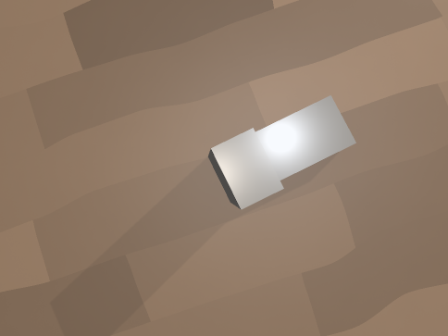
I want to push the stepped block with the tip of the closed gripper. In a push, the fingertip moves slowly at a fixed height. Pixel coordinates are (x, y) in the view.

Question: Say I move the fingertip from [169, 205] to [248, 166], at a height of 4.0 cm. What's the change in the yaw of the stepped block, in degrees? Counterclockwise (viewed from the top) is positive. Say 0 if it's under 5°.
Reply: 0
